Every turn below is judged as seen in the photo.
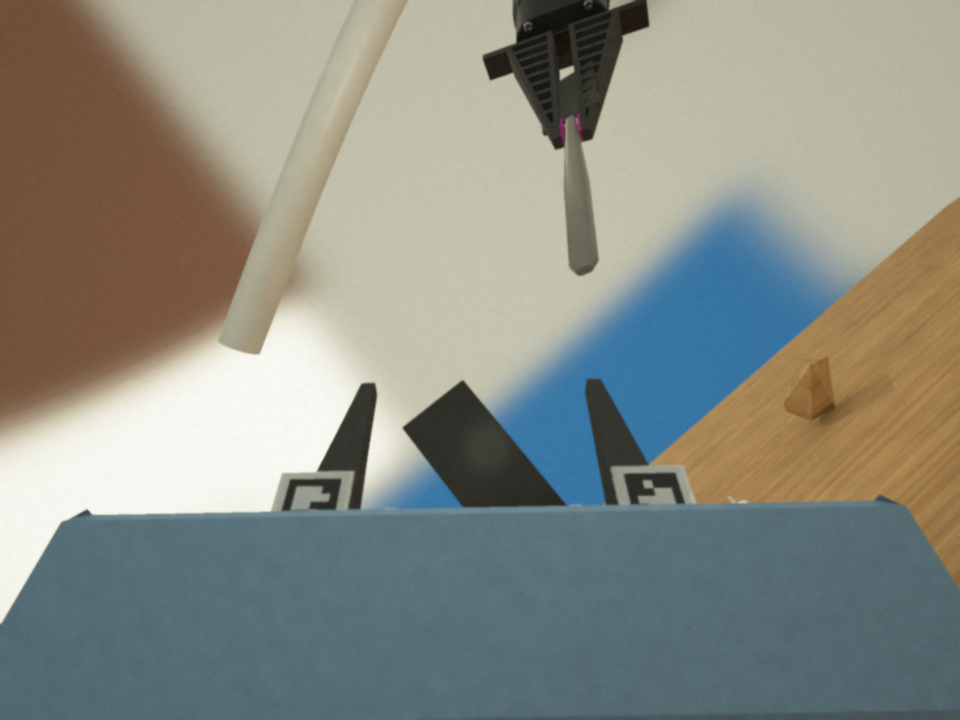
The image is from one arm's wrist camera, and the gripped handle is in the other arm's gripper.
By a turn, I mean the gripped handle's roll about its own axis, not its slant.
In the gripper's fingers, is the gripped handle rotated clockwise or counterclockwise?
Counterclockwise
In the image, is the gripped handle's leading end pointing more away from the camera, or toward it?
Toward
